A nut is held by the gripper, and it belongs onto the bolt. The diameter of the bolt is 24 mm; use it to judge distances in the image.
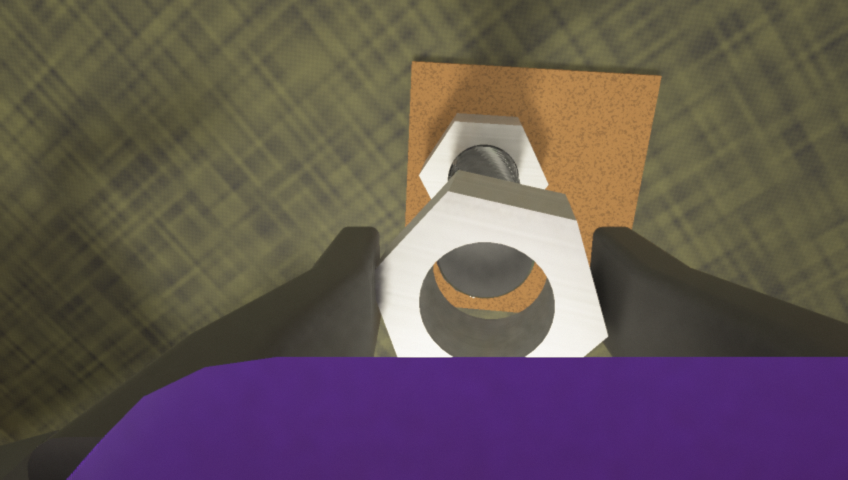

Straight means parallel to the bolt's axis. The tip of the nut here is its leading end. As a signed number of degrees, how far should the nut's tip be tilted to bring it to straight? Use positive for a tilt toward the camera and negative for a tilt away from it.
+3°
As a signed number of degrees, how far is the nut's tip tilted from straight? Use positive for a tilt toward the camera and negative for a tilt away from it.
-3°
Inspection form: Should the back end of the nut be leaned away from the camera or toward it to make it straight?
The back end should be leaned 3° away from the camera.
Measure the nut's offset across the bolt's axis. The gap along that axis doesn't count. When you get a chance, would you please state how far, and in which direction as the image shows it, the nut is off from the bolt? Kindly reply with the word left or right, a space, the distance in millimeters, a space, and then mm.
right 0.8 mm
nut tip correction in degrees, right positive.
-3
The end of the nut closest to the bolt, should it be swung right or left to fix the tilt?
It should be swung left.
